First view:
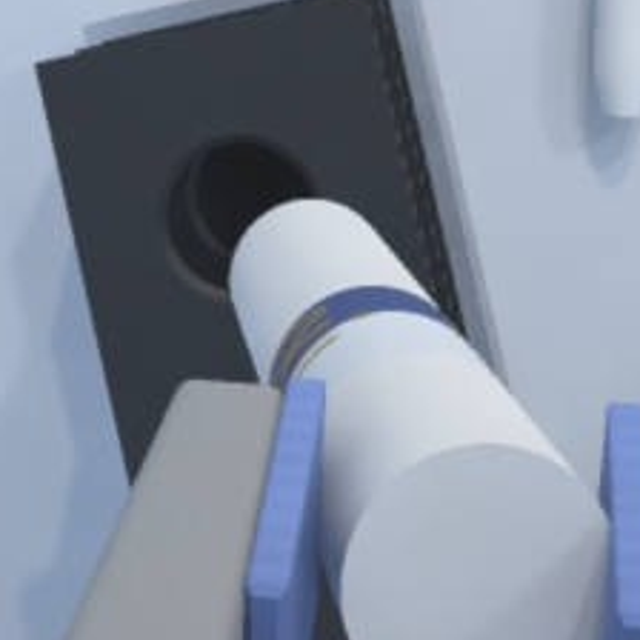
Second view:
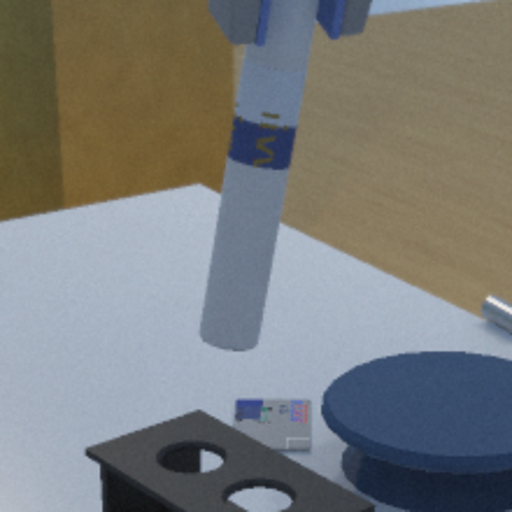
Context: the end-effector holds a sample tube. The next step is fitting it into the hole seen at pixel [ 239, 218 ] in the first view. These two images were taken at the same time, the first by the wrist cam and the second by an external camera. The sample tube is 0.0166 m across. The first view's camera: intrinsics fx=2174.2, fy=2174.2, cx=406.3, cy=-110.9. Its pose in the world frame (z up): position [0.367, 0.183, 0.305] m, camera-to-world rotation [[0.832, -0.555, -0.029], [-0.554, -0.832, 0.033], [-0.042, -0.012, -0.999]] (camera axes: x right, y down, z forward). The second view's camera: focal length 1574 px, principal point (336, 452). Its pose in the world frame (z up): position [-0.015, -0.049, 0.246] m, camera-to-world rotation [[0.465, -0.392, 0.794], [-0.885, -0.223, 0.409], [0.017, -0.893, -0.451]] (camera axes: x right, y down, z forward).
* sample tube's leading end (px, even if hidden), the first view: (308, 277)
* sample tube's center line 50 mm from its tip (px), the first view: (369, 384)
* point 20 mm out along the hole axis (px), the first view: (218, 243)
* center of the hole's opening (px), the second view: (191, 456)
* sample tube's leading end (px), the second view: (228, 341)
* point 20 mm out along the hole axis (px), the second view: (189, 392)
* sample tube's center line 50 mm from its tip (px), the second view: (258, 164)
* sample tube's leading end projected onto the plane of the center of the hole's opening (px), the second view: (229, 450)
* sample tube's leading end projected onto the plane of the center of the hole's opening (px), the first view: (333, 230)
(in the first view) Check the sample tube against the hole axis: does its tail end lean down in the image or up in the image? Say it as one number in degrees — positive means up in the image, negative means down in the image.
-1
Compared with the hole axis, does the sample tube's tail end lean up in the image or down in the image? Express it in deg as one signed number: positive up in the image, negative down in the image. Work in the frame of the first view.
-1
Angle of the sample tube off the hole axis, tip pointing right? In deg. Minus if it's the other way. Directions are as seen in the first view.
-11
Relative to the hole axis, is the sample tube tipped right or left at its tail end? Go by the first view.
right
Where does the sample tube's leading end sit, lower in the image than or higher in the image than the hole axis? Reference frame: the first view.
lower
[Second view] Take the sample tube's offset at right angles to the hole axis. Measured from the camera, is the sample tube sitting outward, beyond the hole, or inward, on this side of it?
Outward
